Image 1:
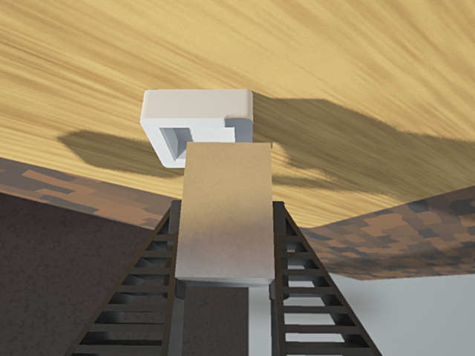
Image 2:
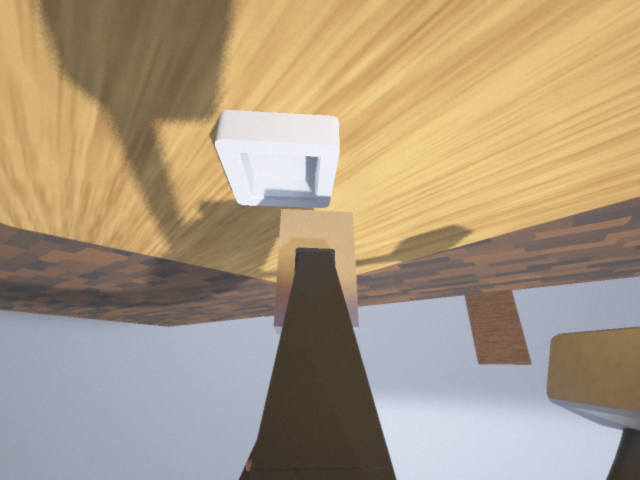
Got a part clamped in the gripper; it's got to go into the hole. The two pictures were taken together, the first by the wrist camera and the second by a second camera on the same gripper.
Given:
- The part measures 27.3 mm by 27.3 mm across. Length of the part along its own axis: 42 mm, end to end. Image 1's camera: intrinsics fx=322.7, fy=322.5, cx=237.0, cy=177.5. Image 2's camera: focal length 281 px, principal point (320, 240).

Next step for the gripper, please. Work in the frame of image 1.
Move the part 11.0 mm left and 15.5 mm farther from the camera. Then slide it straight in.
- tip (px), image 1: (229, 161)
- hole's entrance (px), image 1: (202, 146)
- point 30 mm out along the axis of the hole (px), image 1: (198, 214)
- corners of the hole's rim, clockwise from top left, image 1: (162, 129), (233, 128), (236, 161), (176, 161)
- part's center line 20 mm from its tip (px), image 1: (228, 213)
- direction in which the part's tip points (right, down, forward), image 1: [0.02, -0.92, 0.40]
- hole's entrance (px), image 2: (281, 179)
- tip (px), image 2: (314, 226)
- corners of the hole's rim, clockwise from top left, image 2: (239, 154), (318, 158), (314, 199), (251, 197)
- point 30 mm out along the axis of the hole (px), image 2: (276, 249)
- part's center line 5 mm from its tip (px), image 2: (314, 237)
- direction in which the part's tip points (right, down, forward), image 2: [0.00, -0.92, 0.40]
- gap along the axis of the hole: 14.0 mm
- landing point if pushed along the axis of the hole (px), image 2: (315, 198)
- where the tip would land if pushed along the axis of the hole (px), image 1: (230, 128)
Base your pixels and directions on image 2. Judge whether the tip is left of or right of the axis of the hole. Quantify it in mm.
14.5 mm right
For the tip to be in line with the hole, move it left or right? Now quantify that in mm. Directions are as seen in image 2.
14.5 mm left
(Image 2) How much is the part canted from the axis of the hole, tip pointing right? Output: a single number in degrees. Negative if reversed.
0
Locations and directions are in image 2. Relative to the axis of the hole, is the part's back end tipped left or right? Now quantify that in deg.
0°
